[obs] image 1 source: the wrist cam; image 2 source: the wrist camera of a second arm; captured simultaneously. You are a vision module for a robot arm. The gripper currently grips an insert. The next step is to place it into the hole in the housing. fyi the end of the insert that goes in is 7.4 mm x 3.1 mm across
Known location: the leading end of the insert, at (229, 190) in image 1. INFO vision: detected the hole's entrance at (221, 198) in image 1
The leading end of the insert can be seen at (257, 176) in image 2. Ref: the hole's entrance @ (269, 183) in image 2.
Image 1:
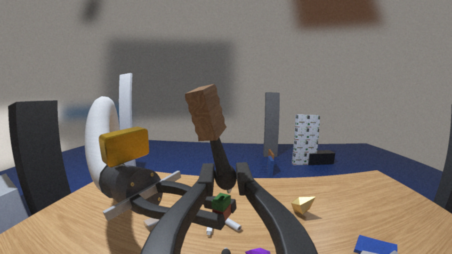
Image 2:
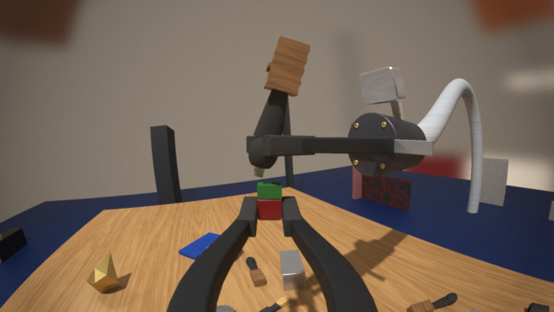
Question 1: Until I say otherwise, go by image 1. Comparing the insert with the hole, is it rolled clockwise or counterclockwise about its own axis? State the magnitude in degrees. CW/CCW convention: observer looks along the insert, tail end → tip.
Can't tell exactly from this view: probably between 13 degrees clockwise and 15 degrees counterclockwise. I'd look again from closer, or from another side.

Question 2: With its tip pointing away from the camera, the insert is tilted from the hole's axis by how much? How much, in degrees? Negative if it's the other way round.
11

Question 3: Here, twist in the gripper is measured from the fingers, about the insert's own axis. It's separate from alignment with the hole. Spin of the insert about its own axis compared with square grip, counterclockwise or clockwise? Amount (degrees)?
Can't tell exactly from this view: probably between 41 degrees clockwise and 13 degrees clockwise. A closer look or another angle would help.

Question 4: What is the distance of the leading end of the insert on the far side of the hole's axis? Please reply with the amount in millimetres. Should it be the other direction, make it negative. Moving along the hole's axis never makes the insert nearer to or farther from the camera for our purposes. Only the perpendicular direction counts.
5

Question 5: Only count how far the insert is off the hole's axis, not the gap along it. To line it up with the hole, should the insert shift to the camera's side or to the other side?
the camera's side

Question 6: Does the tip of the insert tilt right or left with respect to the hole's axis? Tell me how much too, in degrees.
Right, 12 degrees

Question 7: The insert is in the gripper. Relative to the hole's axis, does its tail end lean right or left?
Left

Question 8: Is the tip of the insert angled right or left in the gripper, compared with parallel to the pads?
Right

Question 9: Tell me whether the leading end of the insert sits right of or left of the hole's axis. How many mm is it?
Right, 8 mm

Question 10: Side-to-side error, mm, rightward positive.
8 mm
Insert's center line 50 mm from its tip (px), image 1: (215, 142)
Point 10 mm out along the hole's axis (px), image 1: (221, 188)
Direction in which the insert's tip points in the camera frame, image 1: [0.23, 0.90, 0.36]
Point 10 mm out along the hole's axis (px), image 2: (269, 168)
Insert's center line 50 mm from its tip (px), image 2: (277, 102)
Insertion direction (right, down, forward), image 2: [0.00, 1.00, 0.09]
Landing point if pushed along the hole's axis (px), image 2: (257, 182)
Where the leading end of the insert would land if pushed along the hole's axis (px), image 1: (229, 194)

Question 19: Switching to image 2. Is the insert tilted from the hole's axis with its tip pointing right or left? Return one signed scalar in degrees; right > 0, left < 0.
-15
